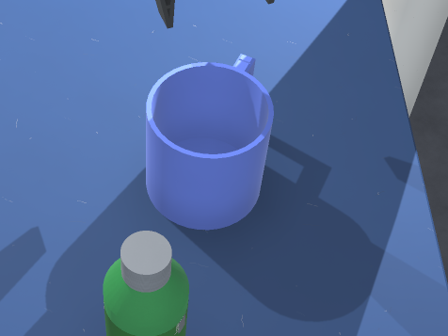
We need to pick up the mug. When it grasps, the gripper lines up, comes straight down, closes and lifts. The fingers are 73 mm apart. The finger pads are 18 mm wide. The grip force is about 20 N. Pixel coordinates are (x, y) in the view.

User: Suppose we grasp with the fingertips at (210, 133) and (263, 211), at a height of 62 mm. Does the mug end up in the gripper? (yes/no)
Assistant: yes
